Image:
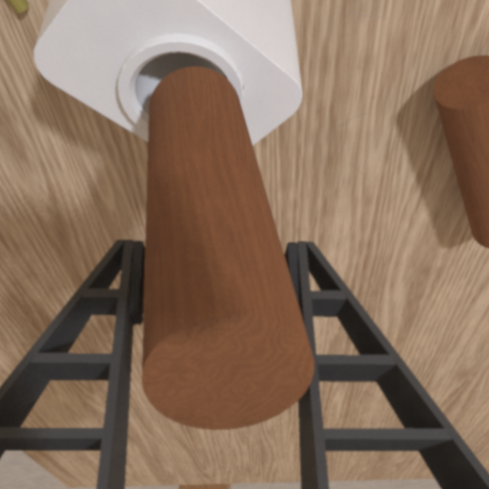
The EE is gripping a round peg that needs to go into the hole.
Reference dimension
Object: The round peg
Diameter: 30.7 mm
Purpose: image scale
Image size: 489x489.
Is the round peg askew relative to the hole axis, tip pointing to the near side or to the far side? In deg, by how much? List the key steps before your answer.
If it were straight, the round peg would be seen about 41° from end-on
It's seen about 24° from end-on
Its back end leans 41 - 24 = 17° to the near side, so its tip points to the far side
Final answer: far side, 17°

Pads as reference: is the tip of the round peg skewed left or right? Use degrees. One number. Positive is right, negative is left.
-5

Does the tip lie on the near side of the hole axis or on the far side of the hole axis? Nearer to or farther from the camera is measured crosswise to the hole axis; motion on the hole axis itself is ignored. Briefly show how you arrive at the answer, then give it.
Tip at (195, 112), hole at (180, 96)
Gap along the axis ≈ 6.5 mm
Pushed straight in, it lands at (195, 99)
Its miss has a component of 2.1 px to the far side
Scale that way ≈ 2.36 px/mm
Offset = 2.1 / 2.36 = 0.9 mm
Final answer: far side

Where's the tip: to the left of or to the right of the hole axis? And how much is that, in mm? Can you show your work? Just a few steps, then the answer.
Tip at (195, 112), hole at (180, 96)
Gap along the axis ≈ 6.5 mm
Pushed straight in, it lands at (195, 99)
Its miss has a component of 14.9 px right
Scale that way ≈ 2.96 px/mm
Offset = 14.9 / 2.96 = 5.0 mm
Final answer: right, 5.0 mm
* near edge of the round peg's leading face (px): (196, 66)
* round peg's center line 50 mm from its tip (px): (205, 190)
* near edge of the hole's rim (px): (182, 56)
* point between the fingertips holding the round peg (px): (215, 248)
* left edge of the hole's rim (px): (134, 92)
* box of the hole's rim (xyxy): [134, 56, 226, 130]
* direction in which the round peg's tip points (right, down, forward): [-0.10, -0.61, 0.79]
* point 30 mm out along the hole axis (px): (176, 159)
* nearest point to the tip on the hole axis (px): (180, 108)
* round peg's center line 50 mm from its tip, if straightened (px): (190, 230)
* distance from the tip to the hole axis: 5.1 mm
